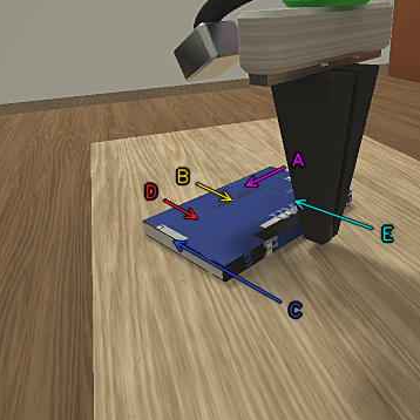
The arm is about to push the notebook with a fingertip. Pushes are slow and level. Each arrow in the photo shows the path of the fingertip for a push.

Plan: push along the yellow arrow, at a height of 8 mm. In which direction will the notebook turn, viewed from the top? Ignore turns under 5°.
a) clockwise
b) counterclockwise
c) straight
c
